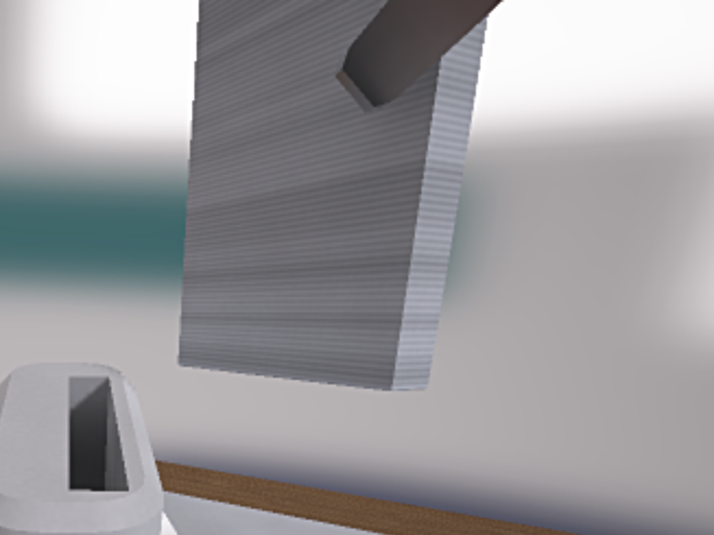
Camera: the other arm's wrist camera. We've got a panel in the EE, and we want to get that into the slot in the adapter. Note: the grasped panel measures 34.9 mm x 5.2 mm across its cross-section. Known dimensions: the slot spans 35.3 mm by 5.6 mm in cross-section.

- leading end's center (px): (281, 375)
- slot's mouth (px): (93, 422)
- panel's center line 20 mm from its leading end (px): (299, 191)
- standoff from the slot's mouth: 4 mm
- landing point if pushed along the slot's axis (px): (276, 407)
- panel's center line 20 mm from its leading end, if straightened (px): (312, 189)
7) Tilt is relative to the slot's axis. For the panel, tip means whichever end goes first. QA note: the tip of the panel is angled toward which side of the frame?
Right
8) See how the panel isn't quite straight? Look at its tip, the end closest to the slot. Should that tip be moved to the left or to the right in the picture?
Left
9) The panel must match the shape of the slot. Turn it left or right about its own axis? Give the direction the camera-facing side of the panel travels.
left
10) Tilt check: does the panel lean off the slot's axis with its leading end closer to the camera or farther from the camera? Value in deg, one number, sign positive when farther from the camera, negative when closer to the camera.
-12
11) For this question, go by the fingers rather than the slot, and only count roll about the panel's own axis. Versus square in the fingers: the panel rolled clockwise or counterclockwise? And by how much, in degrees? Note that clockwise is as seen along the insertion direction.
28 degrees counterclockwise
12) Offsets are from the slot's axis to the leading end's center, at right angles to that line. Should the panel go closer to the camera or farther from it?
Closer
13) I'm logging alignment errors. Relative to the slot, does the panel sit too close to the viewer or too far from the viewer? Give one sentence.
It sits too far from the viewer.
